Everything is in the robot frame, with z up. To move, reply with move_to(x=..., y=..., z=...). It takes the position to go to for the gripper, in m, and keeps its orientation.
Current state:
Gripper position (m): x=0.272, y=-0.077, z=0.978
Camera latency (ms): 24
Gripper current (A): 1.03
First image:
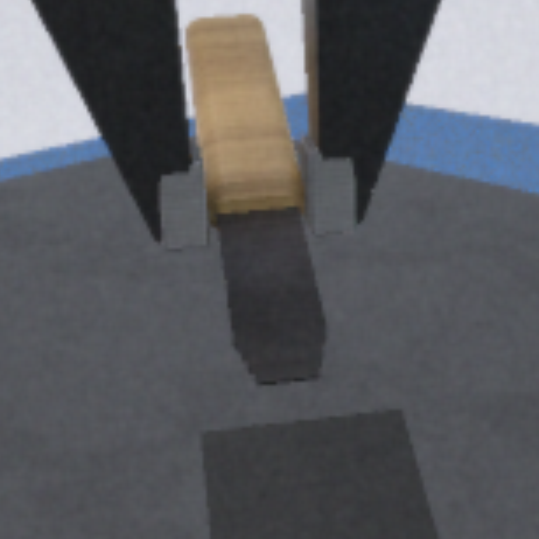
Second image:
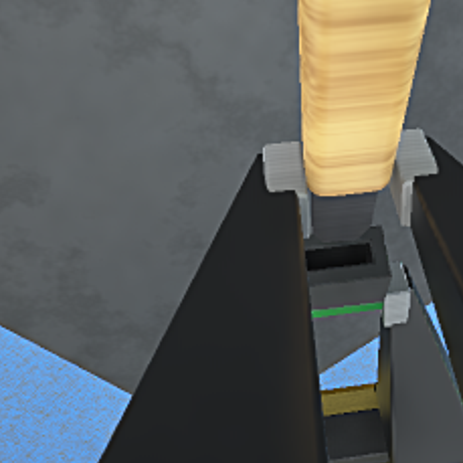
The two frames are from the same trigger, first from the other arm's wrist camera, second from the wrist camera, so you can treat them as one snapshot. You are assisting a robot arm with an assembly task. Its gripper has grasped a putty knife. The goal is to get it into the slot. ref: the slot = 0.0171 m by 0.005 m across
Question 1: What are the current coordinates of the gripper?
x=0.272, y=-0.077, z=0.978
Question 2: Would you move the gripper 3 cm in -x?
move_to(x=0.242, y=-0.077, z=0.978)
